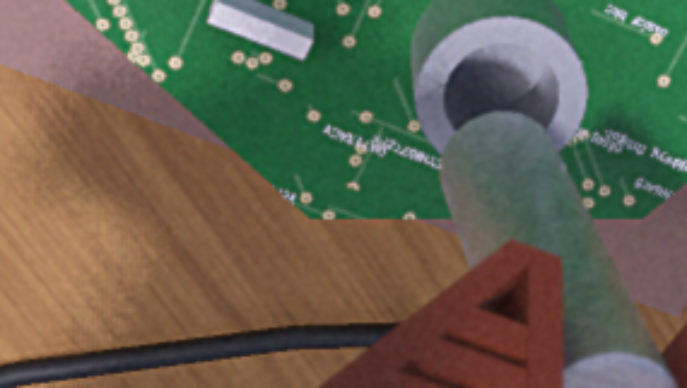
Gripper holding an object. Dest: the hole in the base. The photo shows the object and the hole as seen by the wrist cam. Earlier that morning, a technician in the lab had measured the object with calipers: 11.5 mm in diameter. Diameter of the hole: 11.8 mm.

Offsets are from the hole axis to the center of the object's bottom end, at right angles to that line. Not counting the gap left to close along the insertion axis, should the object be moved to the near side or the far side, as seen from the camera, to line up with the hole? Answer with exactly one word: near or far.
near
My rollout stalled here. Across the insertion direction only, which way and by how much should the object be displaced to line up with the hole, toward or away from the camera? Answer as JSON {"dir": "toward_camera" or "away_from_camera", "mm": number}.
{"dir": "toward_camera", "mm": 2.9}
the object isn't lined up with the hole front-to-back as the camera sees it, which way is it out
back, away from the camera
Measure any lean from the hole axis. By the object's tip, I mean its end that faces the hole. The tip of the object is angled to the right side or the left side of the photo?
It is angled to the left side.
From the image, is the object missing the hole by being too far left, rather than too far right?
Yes
